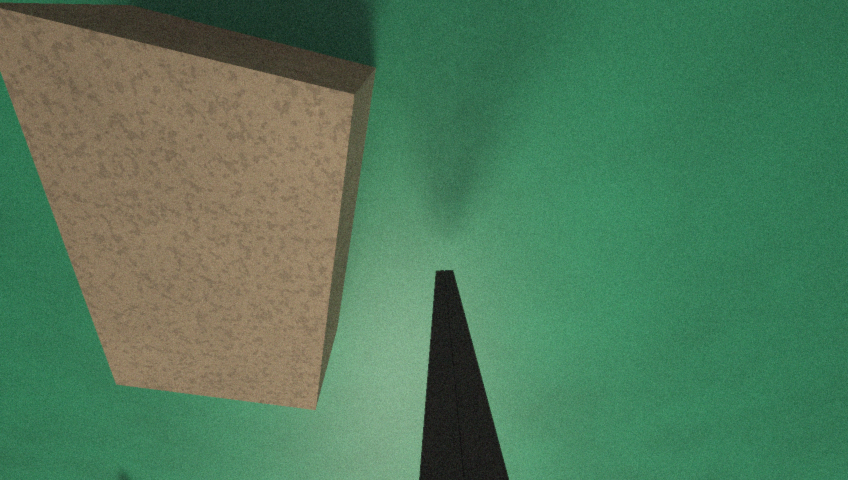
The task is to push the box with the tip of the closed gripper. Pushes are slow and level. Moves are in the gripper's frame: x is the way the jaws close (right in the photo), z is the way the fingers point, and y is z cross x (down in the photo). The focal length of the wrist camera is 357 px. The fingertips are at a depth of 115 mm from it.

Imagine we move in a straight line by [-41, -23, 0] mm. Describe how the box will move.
It slides, and turns counterclockwise by about 15° (seen from above).

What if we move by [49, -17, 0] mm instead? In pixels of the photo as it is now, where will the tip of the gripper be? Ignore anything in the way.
[609, 237]

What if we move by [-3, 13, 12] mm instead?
[432, 289]

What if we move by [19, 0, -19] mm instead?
[514, 326]

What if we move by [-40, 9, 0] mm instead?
[323, 306]

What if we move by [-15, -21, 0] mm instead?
[393, 228]

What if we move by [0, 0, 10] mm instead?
[442, 264]
